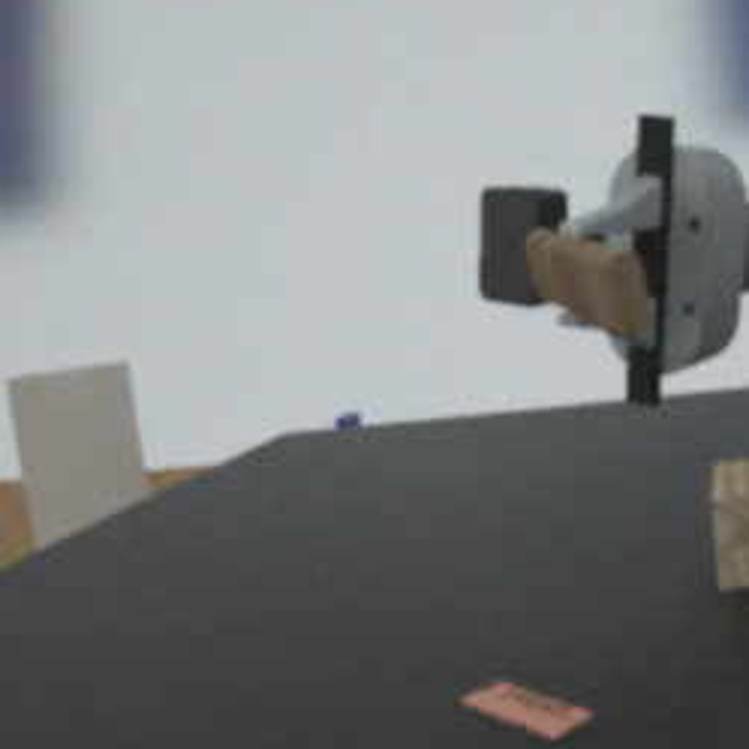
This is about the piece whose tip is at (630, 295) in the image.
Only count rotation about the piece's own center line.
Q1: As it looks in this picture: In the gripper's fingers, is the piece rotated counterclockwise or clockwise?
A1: Counterclockwise

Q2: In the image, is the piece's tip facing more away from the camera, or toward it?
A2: Toward

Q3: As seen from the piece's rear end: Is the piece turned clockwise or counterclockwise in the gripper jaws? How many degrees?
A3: 17° clockwise

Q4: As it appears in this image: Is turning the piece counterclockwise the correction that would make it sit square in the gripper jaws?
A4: No
